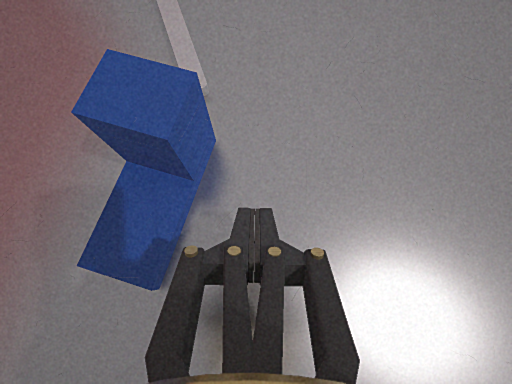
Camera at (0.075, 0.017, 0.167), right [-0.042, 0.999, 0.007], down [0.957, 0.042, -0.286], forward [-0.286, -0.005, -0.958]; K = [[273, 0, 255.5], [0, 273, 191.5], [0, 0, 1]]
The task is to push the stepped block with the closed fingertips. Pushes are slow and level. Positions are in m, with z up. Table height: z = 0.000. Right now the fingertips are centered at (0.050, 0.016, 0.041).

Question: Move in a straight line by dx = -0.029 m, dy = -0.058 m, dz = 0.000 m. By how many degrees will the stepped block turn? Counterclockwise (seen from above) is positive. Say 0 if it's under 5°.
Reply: 0
